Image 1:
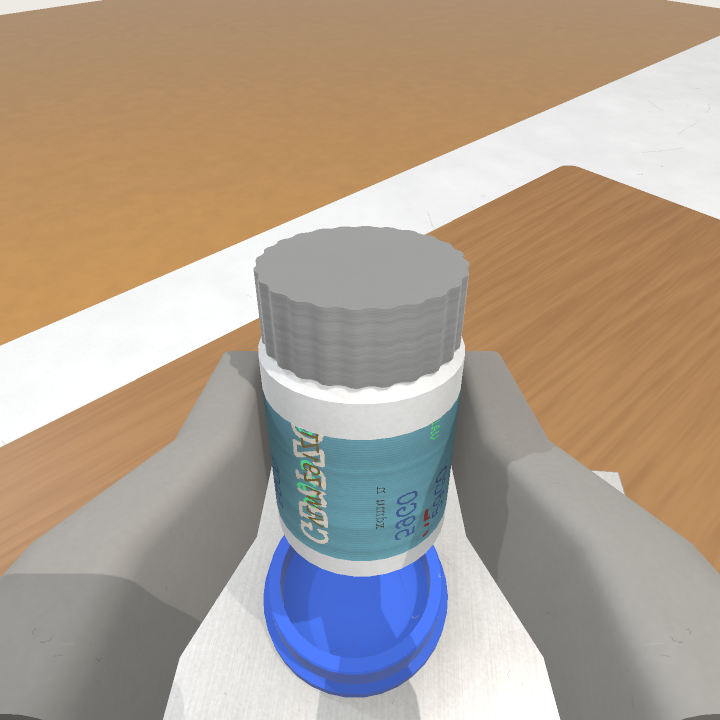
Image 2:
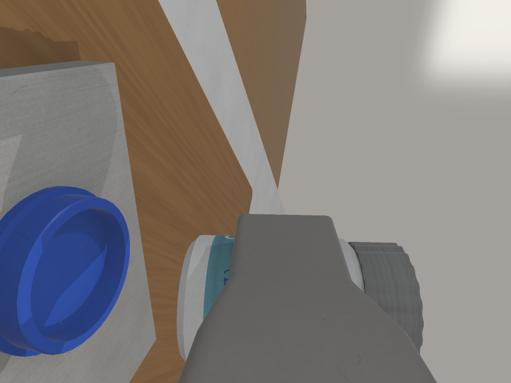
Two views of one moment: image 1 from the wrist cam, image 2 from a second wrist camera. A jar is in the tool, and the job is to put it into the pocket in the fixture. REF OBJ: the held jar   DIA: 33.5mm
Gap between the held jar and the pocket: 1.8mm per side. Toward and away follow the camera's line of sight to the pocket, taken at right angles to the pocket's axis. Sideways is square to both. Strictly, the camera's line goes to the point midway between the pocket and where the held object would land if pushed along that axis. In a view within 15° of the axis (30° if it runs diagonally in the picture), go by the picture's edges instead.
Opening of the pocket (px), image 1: (355, 574)
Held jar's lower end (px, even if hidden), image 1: (361, 509)
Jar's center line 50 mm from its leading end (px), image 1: (361, 286)
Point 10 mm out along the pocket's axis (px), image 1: (354, 556)
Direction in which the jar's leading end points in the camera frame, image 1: [0.00, 0.84, 0.54]
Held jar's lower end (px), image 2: (191, 297)
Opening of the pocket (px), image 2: (86, 272)
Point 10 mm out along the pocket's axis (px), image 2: (117, 278)
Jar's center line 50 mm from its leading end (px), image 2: (379, 303)
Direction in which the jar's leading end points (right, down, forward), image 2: [-1.00, -0.02, 0.03]
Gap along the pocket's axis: 31.9 mm
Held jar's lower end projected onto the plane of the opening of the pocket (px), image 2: (88, 277)
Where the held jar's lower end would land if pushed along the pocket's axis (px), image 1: (362, 574)
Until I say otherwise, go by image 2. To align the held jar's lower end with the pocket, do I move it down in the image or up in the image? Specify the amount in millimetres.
Up, 1.1 mm
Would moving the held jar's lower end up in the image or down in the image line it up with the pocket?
Up
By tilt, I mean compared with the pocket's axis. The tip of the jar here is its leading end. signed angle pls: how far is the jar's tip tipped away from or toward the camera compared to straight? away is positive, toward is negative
-8°
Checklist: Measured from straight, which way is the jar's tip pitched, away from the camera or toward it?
The tip is pitched 8° toward the camera.
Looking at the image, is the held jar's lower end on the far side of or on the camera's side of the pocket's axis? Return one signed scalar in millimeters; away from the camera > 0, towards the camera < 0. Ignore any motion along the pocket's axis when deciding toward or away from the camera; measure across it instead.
1.2
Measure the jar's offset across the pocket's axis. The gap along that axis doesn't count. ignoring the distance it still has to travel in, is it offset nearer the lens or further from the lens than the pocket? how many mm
further from the lens, 1.2 mm
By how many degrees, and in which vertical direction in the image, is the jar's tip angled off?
9° down
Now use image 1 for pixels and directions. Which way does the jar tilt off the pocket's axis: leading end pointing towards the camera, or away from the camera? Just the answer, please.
Towards
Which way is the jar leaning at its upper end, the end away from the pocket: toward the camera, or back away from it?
Back away from it
